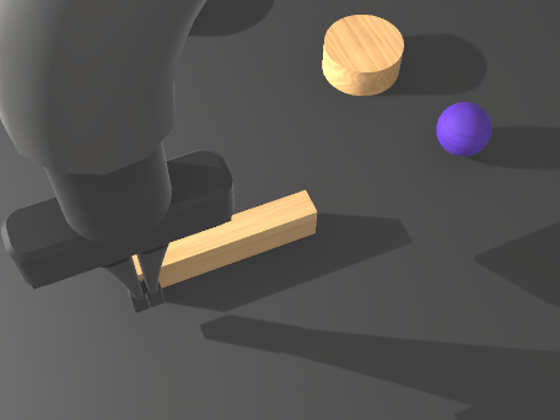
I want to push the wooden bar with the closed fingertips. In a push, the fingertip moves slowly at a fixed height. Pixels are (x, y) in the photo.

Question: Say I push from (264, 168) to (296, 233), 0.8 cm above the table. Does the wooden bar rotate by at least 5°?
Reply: Yes
